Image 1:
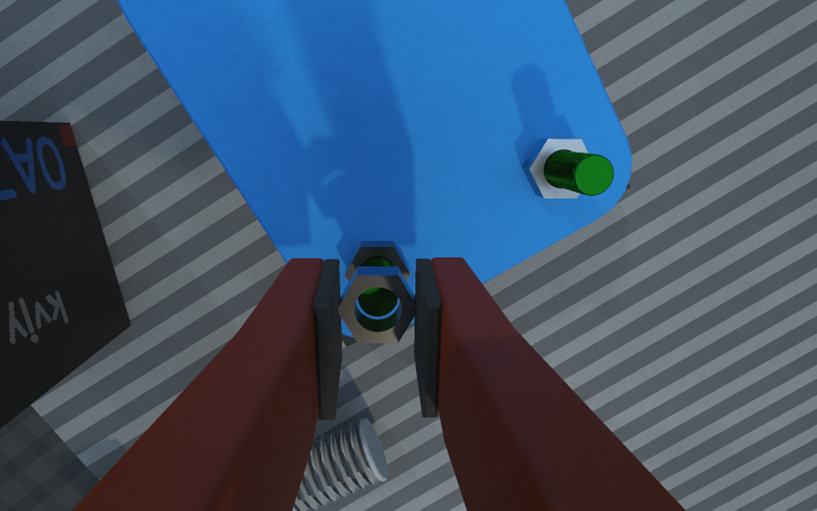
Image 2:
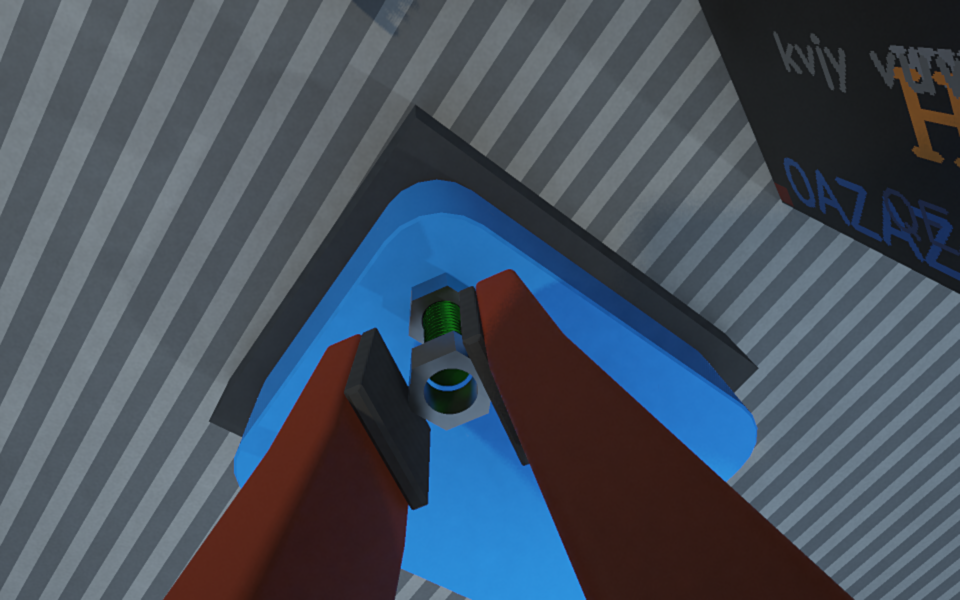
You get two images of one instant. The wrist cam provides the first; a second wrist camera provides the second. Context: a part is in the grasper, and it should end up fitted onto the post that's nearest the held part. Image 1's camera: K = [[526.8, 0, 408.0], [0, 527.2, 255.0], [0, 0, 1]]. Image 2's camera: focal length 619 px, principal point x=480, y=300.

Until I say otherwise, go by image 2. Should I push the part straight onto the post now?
Yes. It's lined up and straight, so slide it straight on.
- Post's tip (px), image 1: x=377, y=298
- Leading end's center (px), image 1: x=377, y=298
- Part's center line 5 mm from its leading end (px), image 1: x=378, y=309
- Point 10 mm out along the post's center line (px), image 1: x=377, y=322
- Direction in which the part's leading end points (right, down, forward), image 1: [-0.06, -0.23, 0.97]
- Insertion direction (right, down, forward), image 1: [-0.06, -0.23, 0.97]
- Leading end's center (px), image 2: x=448, y=368
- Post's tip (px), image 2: x=448, y=367
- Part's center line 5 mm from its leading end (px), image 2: x=451, y=391
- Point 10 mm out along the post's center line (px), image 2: x=453, y=415
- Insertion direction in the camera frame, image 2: [-0.10, -0.42, 0.90]
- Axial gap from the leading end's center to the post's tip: 0.2 mm
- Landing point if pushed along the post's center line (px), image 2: x=448, y=368
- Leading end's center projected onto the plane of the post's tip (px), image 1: x=377, y=297
